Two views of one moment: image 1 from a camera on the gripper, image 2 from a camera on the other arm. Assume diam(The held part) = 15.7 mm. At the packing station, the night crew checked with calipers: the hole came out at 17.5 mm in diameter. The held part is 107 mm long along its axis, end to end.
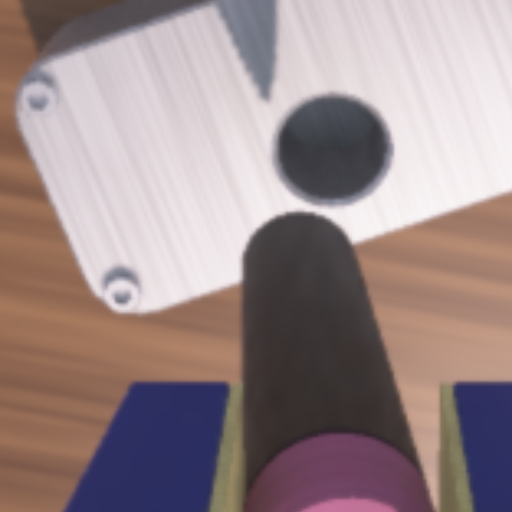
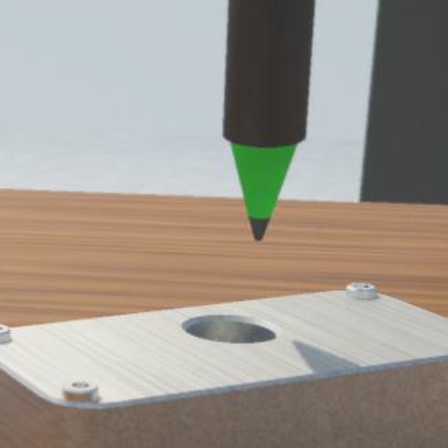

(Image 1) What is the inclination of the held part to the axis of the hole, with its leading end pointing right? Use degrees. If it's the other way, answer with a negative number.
-3.0
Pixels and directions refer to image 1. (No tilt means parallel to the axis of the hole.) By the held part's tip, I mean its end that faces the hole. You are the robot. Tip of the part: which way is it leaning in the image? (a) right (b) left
b
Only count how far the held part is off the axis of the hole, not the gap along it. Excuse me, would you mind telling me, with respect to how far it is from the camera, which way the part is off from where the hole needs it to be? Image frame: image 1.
Too far from the camera
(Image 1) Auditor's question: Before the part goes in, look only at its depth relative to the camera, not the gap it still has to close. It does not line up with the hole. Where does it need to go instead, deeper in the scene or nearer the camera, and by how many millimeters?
Nearer the camera, 6.9 mm
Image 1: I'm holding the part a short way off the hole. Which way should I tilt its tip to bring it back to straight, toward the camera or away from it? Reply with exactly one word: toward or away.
toward
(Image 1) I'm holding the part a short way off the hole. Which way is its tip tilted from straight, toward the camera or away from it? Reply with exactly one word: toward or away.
away
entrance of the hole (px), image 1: (332, 150)
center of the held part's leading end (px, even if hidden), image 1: (293, 228)
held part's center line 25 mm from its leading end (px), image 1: (300, 275)
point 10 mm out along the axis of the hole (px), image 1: (332, 171)
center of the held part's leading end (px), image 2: (258, 239)
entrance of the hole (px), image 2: (231, 328)
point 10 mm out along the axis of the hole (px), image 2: (234, 279)
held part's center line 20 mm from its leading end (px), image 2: (263, 141)
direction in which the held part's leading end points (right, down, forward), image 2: [0.04, 0.91, 0.42]
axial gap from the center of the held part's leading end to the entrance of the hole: 16.3 mm
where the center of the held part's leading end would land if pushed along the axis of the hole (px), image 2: (252, 318)
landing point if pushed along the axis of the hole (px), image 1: (295, 190)
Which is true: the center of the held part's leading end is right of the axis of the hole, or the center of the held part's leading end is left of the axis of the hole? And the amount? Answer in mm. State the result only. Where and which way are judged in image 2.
3.9 mm right
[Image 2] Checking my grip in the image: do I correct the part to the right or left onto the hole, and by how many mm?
Left, 3.9 mm
